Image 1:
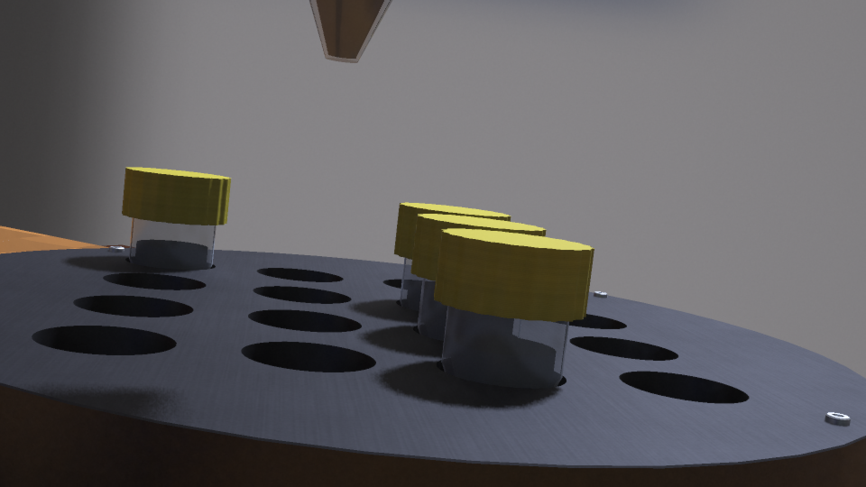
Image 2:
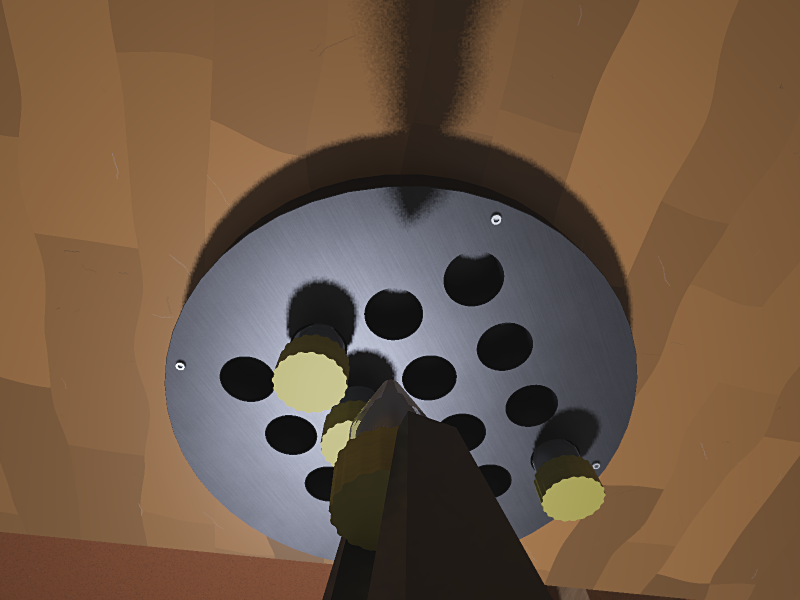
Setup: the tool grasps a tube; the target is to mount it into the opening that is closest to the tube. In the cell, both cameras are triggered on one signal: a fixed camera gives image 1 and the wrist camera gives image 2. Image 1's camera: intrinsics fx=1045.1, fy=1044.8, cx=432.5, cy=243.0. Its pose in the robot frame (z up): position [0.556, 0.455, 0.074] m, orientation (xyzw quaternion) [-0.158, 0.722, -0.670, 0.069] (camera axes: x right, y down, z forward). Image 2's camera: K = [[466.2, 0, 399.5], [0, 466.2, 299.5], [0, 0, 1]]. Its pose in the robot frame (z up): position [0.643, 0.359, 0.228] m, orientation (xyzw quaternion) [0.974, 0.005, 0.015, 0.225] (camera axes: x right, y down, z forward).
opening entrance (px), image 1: (309, 356)
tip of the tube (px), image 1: (341, 60)
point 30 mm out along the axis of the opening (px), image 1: (323, 217)
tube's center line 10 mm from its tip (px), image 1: (347, 11)
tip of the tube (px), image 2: (390, 387)
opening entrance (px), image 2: (393, 314)
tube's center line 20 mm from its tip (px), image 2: (391, 425)
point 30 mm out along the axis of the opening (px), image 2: (394, 347)
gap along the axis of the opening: 62.9 mm
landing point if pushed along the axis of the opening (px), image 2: (389, 308)
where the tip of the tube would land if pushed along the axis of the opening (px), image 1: (310, 360)

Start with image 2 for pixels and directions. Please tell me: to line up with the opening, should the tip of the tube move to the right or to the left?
right

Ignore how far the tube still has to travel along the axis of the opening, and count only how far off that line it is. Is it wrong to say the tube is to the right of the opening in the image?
Yes

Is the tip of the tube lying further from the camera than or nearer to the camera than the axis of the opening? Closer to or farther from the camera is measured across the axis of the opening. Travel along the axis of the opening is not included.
nearer

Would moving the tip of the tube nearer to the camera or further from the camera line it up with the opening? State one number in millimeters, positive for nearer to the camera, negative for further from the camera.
-3.5

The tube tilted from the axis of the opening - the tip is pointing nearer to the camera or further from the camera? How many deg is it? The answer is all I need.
2 deg nearer

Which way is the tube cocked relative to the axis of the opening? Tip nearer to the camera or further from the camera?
nearer

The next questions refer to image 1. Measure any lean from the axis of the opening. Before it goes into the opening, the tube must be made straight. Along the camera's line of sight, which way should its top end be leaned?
Toward the camera

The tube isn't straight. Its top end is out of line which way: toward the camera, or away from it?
away

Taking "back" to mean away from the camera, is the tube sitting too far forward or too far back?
too far forward

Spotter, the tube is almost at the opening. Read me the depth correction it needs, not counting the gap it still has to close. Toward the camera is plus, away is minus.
-4.0 mm
